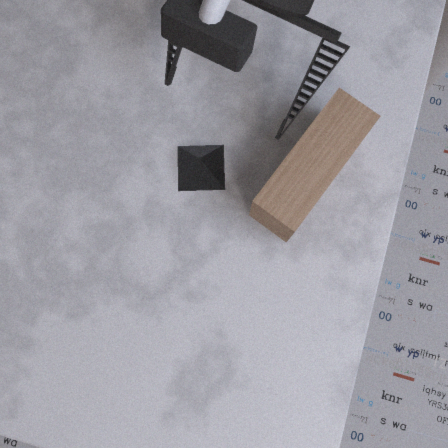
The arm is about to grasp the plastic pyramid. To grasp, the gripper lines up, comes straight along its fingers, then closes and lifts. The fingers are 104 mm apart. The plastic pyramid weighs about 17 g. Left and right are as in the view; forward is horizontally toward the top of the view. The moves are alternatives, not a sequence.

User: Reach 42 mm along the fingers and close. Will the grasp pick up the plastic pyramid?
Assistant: No

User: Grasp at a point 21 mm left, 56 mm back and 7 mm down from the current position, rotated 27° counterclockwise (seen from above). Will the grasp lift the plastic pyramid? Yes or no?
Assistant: No

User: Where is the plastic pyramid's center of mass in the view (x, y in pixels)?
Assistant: [200, 165]

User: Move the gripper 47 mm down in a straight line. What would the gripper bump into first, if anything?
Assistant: The table
